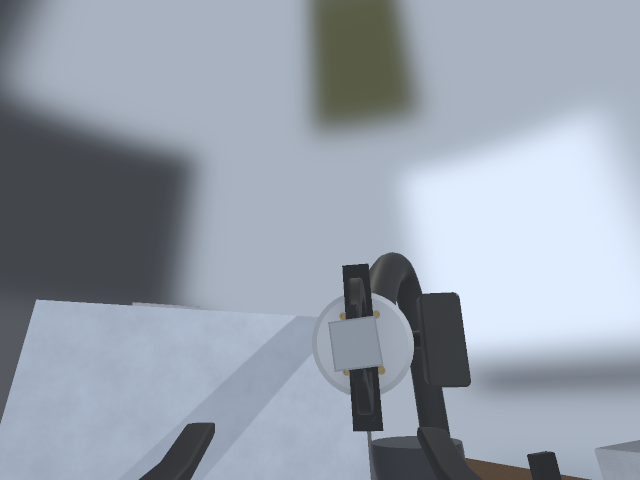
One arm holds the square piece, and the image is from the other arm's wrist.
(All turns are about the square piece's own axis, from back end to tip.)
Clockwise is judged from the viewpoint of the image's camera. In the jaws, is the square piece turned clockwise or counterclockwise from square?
Counterclockwise

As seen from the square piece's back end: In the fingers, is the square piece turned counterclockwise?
No
